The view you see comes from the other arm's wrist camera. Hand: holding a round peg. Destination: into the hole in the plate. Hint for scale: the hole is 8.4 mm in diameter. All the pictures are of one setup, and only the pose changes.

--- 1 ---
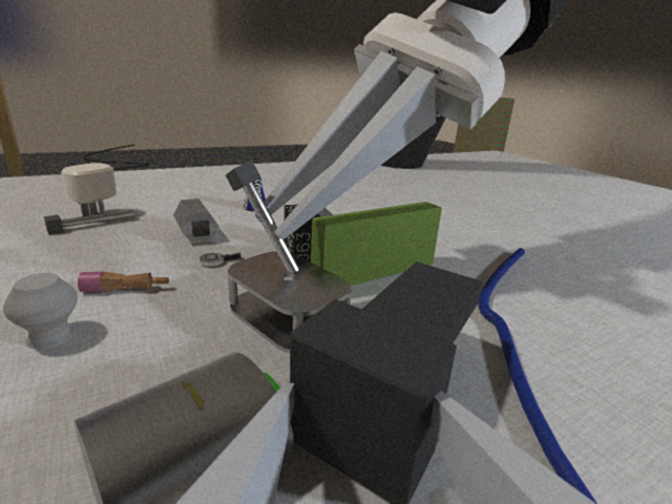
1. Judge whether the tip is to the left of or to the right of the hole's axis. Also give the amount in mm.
3.2 mm right
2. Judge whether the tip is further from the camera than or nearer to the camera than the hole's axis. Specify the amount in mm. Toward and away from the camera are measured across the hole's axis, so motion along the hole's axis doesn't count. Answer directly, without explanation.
3.2 mm further
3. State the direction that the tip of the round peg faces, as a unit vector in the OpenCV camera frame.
[0.45, 0.88, 0.16]

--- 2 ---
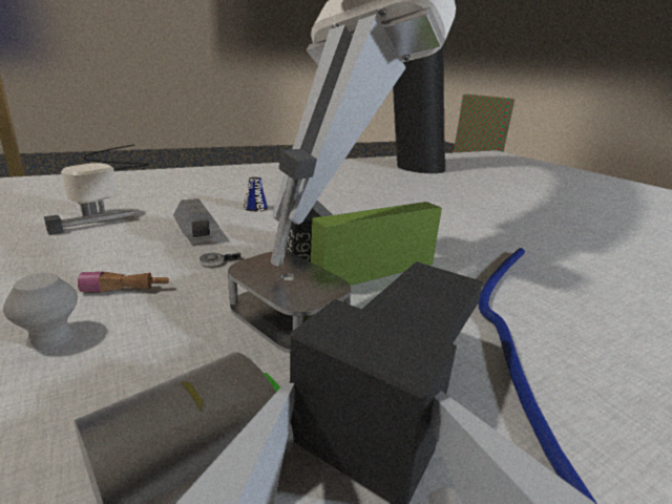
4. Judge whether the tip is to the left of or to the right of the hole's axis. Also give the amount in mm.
6.4 mm left
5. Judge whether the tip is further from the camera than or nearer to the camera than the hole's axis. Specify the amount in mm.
3.0 mm further
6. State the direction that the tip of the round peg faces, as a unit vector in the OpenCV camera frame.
[-0.25, 0.82, 0.51]

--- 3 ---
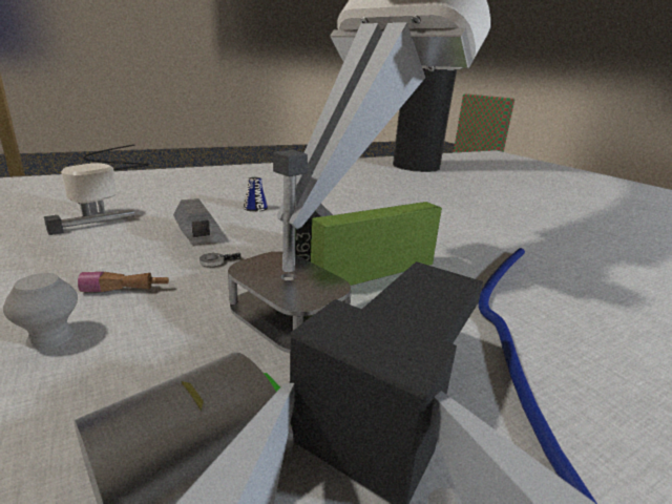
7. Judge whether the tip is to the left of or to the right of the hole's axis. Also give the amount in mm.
0.1 mm right
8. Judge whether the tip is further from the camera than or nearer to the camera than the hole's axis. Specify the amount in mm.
0.1 mm further
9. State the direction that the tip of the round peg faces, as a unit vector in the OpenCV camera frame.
[-0.06, 0.92, 0.38]

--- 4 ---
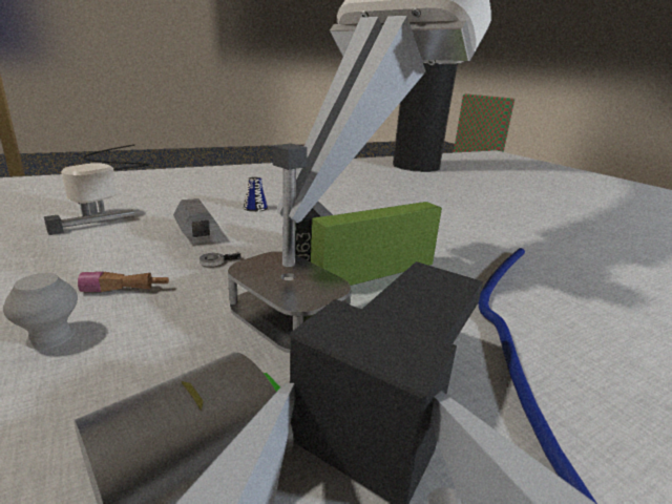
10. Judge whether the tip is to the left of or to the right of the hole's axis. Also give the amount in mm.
0.0 mm
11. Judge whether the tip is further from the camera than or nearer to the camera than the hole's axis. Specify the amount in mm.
0.0 mm
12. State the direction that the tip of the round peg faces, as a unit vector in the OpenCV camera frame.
[-0.05, 0.92, 0.38]
